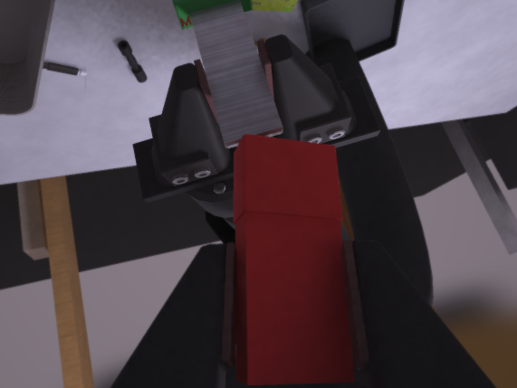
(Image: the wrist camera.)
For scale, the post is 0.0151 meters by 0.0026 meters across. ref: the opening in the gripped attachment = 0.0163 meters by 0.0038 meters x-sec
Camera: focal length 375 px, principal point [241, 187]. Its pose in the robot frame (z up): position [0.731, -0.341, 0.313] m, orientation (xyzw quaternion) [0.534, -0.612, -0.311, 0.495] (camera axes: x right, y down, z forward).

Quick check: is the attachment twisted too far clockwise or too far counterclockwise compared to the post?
clockwise
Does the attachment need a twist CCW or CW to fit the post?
It needs a 21° twist CCW.
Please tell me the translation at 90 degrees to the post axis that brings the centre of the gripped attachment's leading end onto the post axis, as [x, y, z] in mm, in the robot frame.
[-1.0, 6.1, -0.1]
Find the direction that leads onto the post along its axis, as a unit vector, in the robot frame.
[-0.05, -0.03, -1.00]
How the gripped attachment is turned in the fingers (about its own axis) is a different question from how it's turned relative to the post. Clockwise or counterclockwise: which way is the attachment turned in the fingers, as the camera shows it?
clockwise
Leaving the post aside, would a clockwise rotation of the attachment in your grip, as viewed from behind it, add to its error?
Yes
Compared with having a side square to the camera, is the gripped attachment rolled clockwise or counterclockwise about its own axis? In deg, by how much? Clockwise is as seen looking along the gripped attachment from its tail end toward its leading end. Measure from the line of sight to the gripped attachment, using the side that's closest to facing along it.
Clockwise, 22 deg
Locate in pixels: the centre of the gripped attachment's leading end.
[283, 149]
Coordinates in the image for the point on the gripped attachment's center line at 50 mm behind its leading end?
[293, 376]
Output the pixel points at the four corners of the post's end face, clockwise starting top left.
[227, 146], [281, 131], [281, 133], [228, 148]
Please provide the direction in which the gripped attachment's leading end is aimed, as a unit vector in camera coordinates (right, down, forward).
[0.00, -0.93, 0.37]
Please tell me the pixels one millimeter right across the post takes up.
4.0
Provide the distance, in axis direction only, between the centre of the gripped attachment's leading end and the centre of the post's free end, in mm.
5 mm
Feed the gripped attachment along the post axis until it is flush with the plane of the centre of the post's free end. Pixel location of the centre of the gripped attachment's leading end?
[278, 133]
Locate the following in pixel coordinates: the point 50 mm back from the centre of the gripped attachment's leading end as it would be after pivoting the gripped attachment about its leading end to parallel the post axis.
[356, 368]
